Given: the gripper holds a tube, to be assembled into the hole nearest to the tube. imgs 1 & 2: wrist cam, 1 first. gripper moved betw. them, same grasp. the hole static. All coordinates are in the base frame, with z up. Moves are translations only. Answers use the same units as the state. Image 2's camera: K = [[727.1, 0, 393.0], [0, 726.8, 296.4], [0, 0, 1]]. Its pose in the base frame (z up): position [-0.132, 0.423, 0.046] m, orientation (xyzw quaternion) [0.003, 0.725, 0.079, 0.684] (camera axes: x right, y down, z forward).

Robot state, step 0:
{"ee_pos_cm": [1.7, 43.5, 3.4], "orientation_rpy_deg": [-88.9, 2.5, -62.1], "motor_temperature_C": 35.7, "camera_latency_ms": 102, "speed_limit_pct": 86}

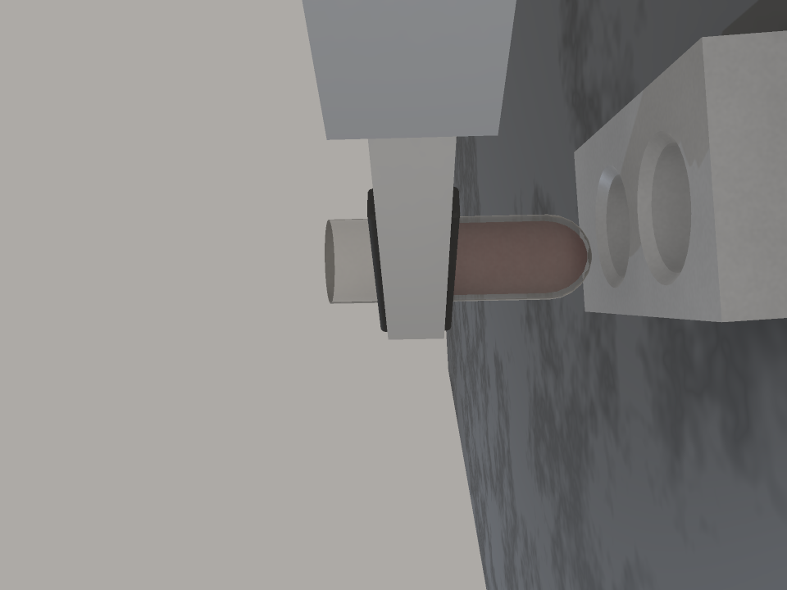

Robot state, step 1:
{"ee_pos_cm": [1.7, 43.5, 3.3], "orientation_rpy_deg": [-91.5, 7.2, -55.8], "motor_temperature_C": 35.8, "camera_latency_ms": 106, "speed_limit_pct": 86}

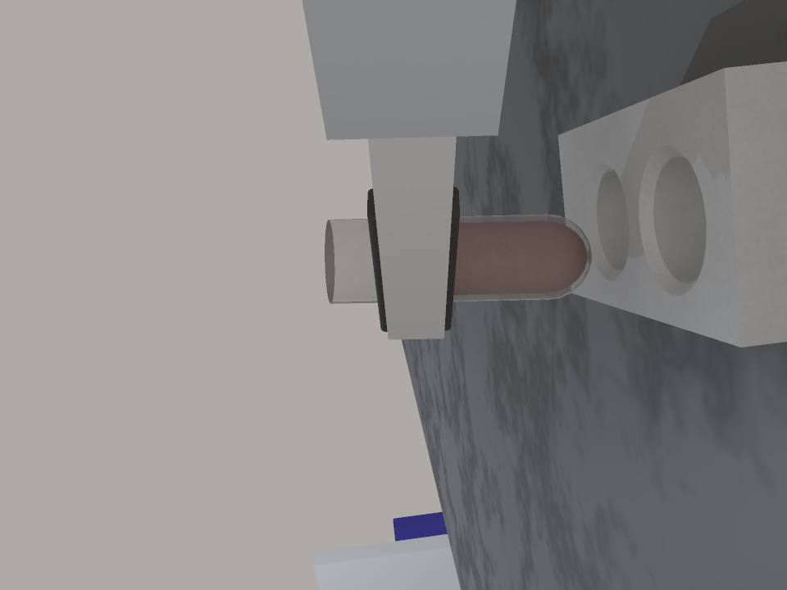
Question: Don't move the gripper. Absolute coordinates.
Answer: [1.7, 43.5, 3.3]
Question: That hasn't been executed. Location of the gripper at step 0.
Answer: [1.7, 43.5, 3.4]
